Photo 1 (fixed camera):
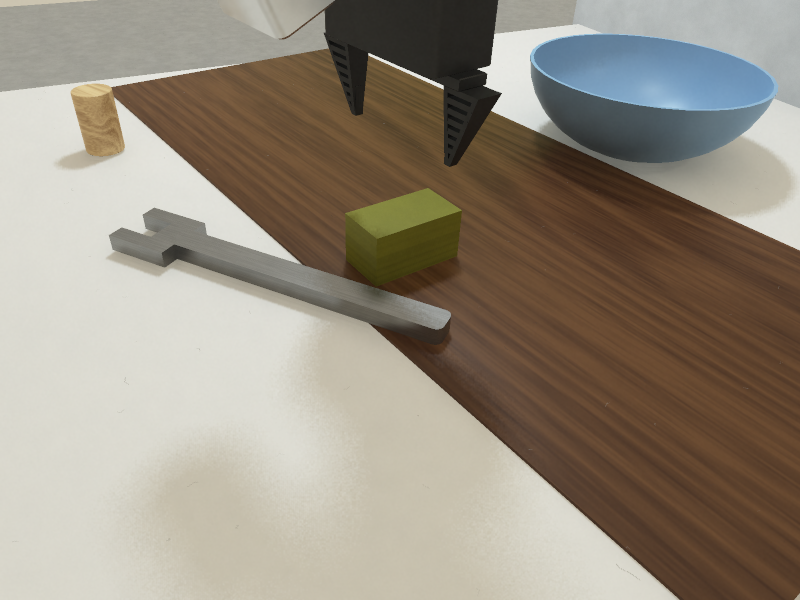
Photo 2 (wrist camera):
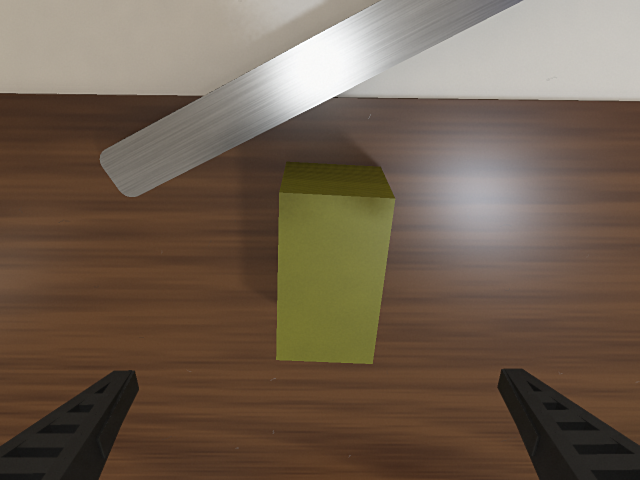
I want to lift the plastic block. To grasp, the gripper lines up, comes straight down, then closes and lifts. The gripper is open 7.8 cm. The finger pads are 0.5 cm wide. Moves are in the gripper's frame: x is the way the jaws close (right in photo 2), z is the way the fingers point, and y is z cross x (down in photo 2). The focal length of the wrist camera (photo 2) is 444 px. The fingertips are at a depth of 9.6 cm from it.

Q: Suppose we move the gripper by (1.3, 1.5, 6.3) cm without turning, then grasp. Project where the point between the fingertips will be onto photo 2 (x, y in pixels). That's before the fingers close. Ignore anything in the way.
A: (353, 287)

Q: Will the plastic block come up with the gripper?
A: Yes

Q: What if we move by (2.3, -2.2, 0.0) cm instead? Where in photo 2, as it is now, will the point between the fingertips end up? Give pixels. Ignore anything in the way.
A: (437, 289)

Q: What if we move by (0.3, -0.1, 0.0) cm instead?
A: (333, 375)

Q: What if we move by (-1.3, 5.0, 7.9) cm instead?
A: (287, 337)

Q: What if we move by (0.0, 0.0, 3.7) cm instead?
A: (318, 287)

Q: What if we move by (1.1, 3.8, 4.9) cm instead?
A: (348, 363)

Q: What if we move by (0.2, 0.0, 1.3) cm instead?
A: (325, 339)

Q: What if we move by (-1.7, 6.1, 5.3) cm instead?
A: (273, 401)
